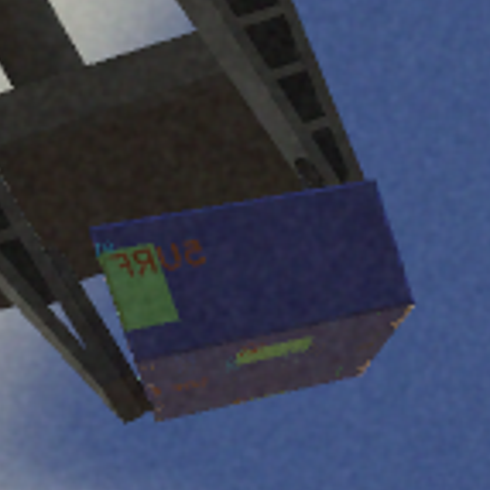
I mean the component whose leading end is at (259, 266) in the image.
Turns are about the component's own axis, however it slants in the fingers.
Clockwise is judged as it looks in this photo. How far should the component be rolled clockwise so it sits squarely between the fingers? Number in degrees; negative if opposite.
-10.8

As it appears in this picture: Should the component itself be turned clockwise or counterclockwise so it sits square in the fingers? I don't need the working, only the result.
counterclockwise
